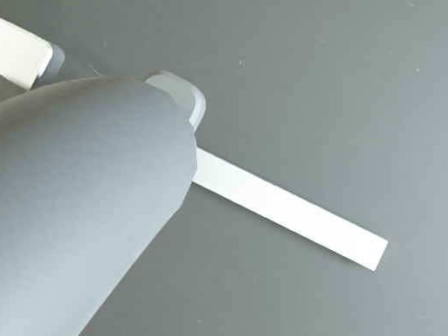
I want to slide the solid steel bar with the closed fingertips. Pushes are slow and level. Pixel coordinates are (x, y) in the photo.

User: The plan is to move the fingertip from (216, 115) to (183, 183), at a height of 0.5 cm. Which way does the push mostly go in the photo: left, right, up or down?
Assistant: down

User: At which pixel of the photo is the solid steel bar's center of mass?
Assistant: (284, 207)

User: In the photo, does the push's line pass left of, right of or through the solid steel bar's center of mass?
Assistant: Left of it

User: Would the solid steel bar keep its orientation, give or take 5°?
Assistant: No
